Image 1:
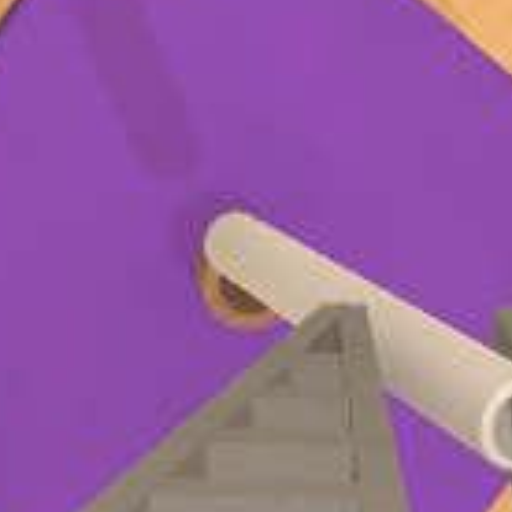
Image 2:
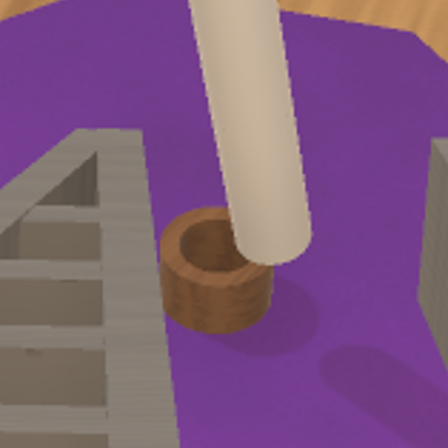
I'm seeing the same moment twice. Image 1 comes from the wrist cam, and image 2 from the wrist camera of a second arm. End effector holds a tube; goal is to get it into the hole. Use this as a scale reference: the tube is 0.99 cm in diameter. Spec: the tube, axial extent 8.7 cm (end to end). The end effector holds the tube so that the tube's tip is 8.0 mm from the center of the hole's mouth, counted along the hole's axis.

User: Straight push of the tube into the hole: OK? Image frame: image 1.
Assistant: No. Tilt the tube's tail end 11° left, pivoting on its leading end. Shift the tube 3.4 mm right and 8.6 mm down in the image. Then slide it straight in.
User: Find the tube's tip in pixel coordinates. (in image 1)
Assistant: (235,243)
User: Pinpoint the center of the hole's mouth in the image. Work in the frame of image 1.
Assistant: (250,284)
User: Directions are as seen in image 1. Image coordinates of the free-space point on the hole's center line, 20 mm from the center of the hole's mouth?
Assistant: (271,317)
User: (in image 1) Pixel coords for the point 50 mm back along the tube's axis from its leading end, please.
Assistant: (371,329)
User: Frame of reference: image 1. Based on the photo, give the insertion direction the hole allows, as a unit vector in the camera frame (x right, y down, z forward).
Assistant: [-0.23, -0.34, 0.91]
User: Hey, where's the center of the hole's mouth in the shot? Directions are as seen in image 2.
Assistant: (217,245)
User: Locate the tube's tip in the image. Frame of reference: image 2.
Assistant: (273,235)
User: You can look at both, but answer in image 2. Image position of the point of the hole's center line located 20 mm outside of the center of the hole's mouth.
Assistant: (224,131)
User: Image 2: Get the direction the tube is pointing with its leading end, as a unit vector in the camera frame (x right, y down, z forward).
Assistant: [0.15, 0.63, 0.76]
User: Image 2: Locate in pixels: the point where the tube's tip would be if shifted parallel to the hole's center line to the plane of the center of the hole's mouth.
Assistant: (269,280)
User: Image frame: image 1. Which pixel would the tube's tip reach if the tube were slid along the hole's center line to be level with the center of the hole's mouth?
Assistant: (227,232)
